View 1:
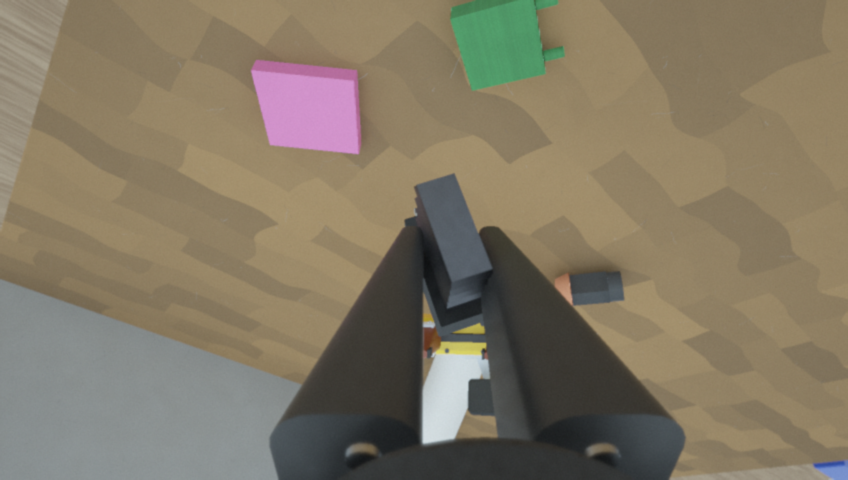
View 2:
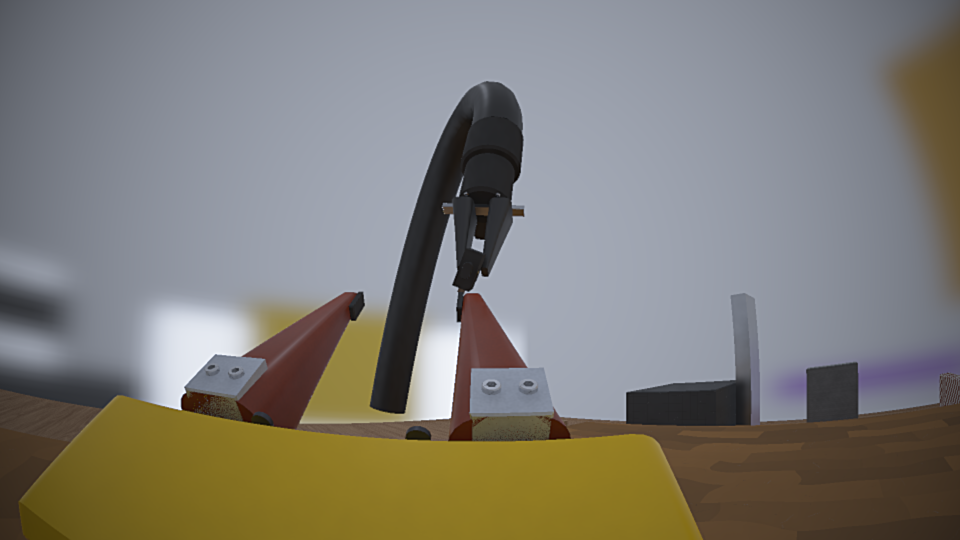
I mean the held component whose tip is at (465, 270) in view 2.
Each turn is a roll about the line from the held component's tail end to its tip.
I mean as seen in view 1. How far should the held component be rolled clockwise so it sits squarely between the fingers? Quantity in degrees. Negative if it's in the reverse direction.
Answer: +18.6

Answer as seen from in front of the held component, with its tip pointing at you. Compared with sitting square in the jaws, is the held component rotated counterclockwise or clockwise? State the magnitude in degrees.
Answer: 18.6° clockwise

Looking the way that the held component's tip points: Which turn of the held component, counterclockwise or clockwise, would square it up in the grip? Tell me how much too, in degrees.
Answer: 18.6° clockwise
